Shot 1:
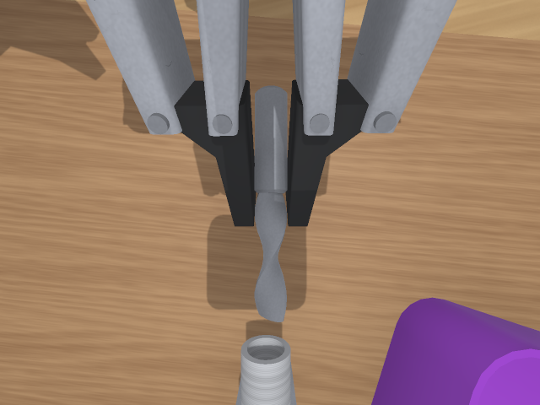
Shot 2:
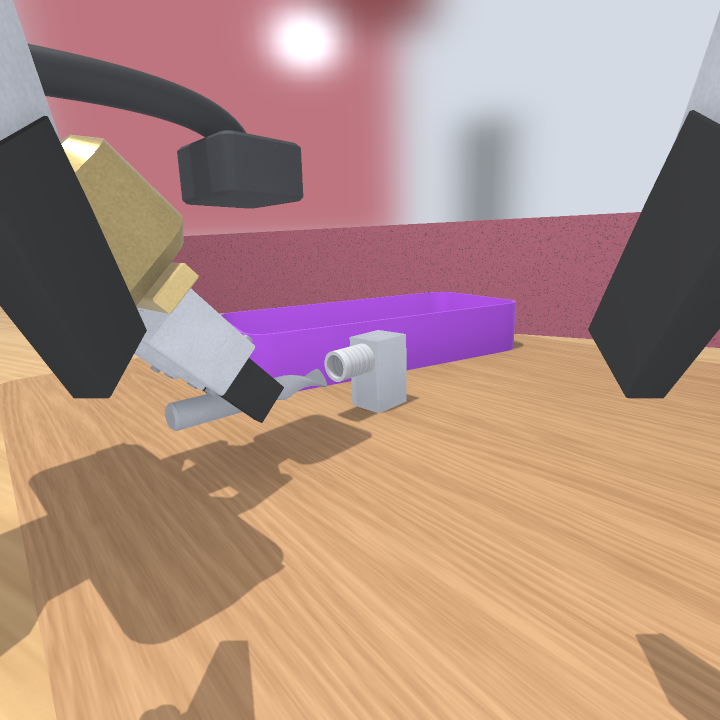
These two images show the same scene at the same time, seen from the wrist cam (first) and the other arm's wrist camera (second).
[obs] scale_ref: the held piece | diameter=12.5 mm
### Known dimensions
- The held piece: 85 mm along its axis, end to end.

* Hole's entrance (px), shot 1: [265, 348]
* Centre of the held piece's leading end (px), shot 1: [270, 315]
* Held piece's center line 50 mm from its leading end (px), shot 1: [270, 185]
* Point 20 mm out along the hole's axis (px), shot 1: [265, 292]
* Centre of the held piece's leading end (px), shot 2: [321, 377]
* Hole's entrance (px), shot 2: [335, 366]
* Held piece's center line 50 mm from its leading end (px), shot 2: [242, 398]
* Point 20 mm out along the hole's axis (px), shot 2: [307, 374]
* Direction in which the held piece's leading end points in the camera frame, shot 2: [0.69, -0.17, 0.70]
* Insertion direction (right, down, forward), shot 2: [0.69, -0.21, 0.69]
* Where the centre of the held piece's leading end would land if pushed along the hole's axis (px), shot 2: [333, 373]
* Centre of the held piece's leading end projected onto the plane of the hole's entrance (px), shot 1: [270, 340]
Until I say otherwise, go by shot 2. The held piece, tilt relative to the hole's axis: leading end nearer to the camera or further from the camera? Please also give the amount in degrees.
Further, 1°
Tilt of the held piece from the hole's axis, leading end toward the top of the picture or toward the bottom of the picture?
Down
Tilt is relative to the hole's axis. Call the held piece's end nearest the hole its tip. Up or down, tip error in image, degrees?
Down 2°
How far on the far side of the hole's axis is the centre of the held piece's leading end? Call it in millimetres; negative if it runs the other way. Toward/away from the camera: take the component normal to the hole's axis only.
3
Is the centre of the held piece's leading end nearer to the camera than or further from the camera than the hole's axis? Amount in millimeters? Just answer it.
Further, 3 mm
